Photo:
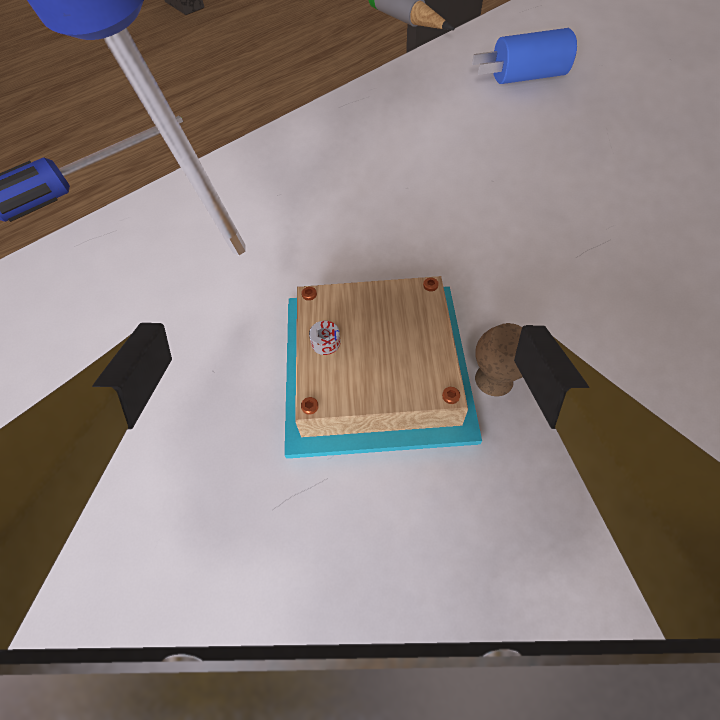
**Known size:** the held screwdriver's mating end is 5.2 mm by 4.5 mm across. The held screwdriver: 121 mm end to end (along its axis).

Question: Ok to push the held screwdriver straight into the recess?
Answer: Not yet. Tilt the held screwdriver's back end 6° right and 9° away from the camera, pivoting on its bottom. Shift the held screwdriver 21.6 mm right and 18.8 mm toward the camera. Then slide it straight in.
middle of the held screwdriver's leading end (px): (239, 249)
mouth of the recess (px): (323, 332)
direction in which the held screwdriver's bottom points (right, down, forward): [0.10, 0.36, 0.93]
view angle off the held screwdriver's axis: 40°
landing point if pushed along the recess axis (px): (261, 310)
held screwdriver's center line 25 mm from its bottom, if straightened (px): (217, 189)
